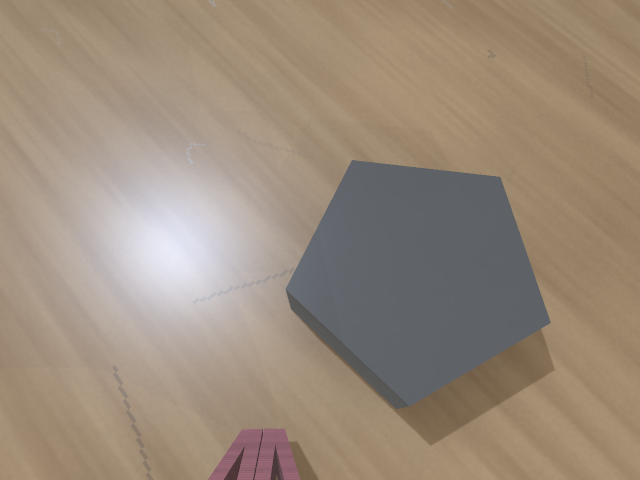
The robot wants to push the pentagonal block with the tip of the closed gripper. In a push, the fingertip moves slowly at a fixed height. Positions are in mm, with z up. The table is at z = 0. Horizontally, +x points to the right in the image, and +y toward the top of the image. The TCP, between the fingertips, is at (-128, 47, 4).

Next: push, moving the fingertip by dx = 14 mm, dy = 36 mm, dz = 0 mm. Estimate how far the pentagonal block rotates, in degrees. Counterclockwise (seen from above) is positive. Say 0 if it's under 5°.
-37

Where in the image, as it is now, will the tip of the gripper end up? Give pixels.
(340, 240)

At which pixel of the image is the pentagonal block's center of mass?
(411, 277)

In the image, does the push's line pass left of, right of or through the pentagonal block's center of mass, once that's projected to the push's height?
Left of it

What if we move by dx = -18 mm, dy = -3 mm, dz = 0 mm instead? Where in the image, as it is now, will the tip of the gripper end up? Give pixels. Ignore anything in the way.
(153, 462)

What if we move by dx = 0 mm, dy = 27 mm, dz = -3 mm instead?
(271, 290)
